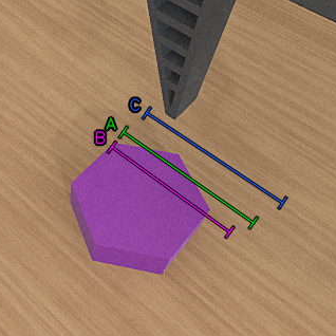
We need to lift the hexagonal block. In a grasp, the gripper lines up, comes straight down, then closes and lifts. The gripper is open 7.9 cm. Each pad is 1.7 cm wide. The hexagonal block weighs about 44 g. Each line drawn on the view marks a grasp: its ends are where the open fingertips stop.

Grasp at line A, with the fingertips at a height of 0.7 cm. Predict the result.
It slips out as the fingers close.
